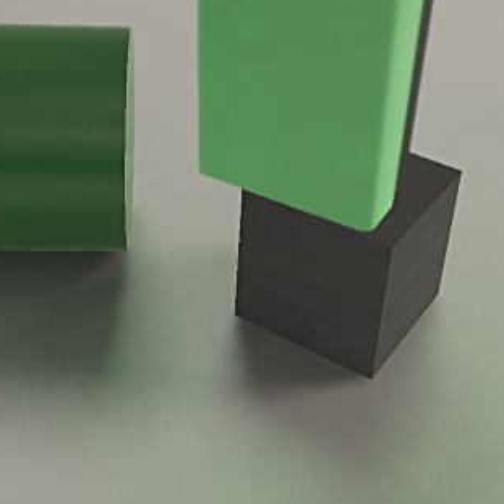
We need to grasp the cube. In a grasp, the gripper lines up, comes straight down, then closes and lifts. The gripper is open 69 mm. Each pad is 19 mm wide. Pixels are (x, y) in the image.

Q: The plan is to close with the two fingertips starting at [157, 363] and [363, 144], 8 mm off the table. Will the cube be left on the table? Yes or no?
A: No
